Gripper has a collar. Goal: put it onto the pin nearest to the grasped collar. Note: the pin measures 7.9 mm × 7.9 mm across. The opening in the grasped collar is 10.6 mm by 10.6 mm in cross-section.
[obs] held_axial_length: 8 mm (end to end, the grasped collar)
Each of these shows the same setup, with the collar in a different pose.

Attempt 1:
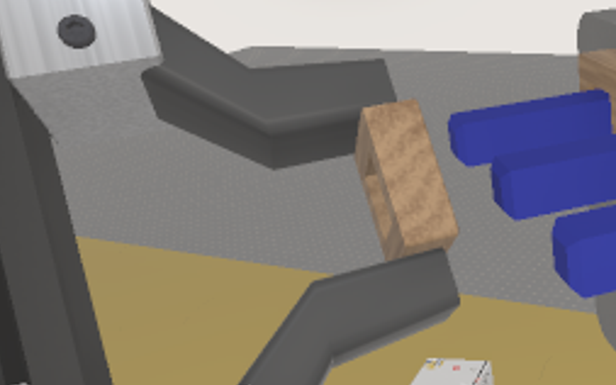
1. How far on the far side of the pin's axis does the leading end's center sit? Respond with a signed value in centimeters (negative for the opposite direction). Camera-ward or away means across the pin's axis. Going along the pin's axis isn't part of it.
-0.1
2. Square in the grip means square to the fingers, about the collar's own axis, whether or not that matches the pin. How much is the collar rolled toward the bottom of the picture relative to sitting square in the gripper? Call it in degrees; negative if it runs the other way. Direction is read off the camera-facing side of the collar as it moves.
0
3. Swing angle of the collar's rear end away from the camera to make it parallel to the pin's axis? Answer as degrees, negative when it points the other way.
+3
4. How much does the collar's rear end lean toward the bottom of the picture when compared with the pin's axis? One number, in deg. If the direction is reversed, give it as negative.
+2
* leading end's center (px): (428, 187)
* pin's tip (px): (496, 189)
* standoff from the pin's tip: 1.0 cm

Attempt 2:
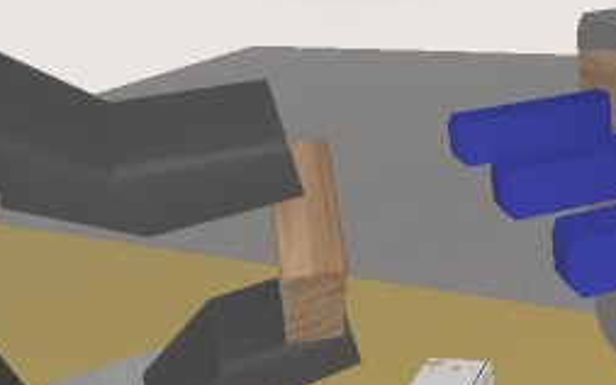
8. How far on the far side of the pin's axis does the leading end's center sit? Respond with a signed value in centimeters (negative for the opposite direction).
-0.6
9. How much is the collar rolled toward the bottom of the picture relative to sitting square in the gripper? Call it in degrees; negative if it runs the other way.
+19
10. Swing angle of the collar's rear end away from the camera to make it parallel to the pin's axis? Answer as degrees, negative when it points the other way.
+2
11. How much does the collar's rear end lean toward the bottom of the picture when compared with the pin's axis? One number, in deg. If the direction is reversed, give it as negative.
-6
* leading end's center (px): (335, 240)
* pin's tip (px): (496, 189)
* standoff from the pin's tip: 2.5 cm

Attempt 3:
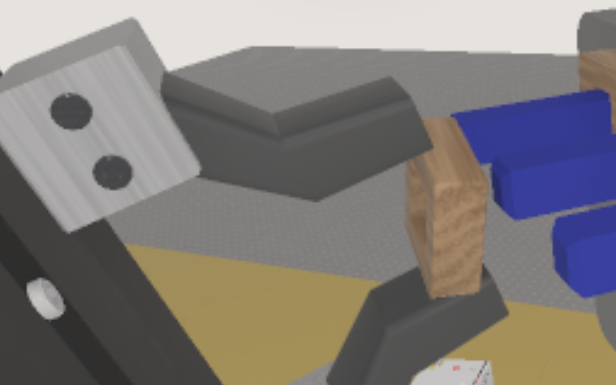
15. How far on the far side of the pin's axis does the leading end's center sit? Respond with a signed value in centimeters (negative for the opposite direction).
+0.4
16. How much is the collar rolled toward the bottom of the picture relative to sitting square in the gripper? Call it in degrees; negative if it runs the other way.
+13
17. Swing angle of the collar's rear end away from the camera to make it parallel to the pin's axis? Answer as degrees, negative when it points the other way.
+3
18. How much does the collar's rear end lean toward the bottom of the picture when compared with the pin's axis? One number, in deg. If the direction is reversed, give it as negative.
-7
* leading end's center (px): (467, 203)
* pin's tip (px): (496, 189)
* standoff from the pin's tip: 0.4 cm

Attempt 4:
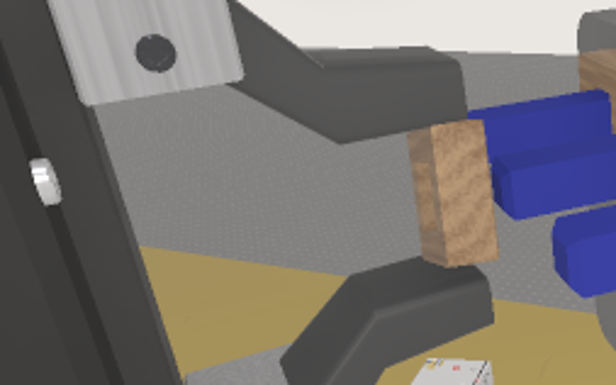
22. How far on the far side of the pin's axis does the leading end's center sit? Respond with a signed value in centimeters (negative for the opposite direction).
+0.1
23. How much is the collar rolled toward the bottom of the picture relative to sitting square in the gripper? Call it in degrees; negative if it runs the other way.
-19
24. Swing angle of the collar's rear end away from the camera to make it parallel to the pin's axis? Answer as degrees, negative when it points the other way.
+2
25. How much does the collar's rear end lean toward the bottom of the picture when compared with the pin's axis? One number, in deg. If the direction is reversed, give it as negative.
-5
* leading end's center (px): (475, 190)
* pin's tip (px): (496, 189)
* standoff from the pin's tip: 0.3 cm

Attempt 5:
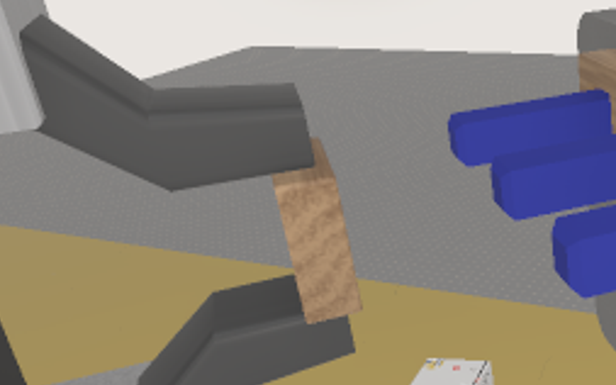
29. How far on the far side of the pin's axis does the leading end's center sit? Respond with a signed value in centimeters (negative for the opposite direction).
0.0
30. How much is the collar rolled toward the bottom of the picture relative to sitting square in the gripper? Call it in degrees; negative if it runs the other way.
0
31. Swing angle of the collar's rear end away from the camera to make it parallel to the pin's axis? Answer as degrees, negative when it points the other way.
0
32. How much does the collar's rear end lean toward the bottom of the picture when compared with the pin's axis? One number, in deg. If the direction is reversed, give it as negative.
0
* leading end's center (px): (340, 221)
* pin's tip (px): (496, 189)
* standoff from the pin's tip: 2.3 cm

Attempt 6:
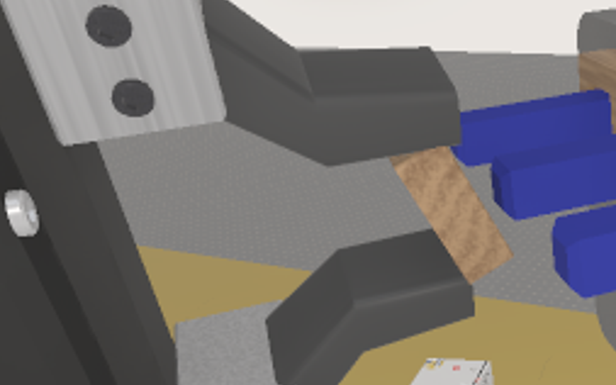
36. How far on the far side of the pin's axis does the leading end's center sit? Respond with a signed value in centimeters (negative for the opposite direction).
-0.1
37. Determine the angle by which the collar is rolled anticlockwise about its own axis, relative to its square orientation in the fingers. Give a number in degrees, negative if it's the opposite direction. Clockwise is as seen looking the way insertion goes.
+22
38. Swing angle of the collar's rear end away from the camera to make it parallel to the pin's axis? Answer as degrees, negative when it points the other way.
-9
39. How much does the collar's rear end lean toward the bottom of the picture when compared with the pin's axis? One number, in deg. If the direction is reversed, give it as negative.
+20
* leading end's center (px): (467, 184)
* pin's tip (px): (496, 189)
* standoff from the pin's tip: 0.4 cm

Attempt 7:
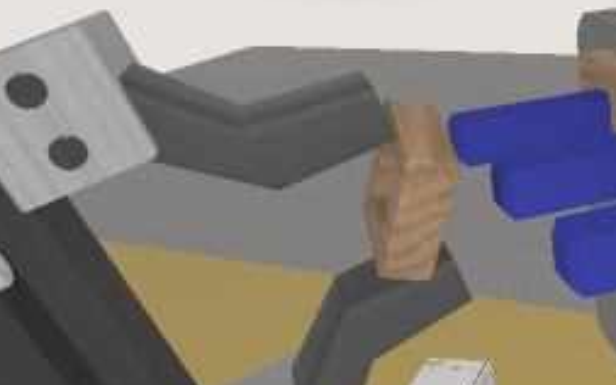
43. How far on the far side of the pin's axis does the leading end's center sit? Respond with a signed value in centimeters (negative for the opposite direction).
+0.4
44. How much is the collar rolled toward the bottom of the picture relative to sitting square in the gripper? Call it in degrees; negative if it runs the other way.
+16
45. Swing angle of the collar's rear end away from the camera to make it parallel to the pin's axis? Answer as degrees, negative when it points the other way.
+7
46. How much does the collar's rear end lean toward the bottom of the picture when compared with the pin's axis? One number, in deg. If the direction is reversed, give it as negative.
-17
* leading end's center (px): (432, 191)
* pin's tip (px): (496, 189)
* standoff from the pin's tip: 0.9 cm
